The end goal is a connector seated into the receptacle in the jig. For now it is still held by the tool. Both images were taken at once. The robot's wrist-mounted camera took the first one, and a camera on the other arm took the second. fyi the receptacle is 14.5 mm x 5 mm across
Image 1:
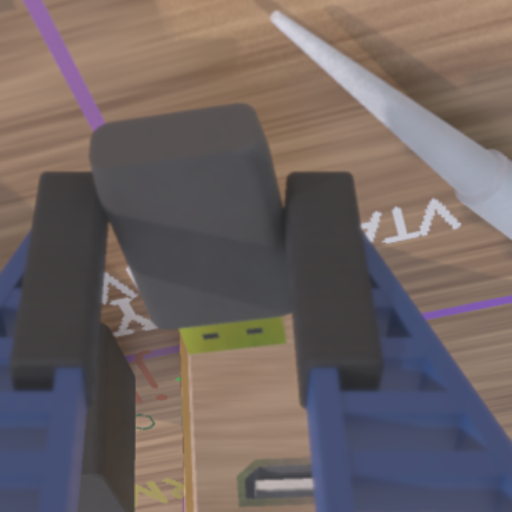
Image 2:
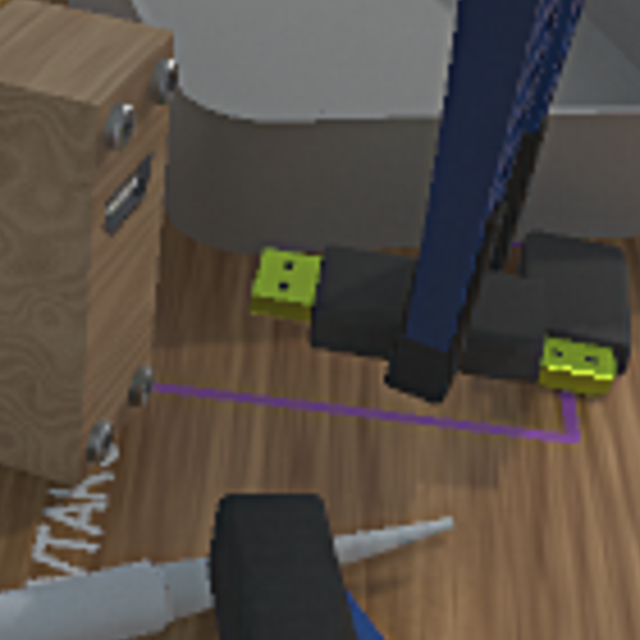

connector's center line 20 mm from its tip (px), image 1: [210, 252]
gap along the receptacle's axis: 17.8 mm
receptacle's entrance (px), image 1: [294, 481]
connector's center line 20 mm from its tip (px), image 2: [391, 306]
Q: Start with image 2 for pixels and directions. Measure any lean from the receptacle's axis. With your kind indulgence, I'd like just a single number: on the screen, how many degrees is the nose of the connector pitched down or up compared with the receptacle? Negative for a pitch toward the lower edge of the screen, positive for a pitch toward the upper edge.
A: -6.8°
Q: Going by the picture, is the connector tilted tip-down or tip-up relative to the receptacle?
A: tip-down
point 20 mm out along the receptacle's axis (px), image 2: [261, 234]
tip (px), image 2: [256, 284]
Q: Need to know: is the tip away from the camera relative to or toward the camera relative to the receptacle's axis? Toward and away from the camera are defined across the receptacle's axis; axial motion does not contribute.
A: away
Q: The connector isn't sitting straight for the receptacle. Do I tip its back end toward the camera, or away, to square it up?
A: Toward
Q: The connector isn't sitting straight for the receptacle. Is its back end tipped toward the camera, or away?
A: Away
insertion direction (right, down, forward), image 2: [-0.87, -0.30, 0.39]
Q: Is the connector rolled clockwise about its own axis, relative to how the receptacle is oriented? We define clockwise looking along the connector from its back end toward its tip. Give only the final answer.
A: yes
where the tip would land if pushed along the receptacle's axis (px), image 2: [144, 252]
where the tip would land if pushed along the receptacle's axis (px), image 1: [233, 401]
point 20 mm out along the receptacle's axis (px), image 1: [305, 410]
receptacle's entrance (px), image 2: [128, 197]
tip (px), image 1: [237, 336]
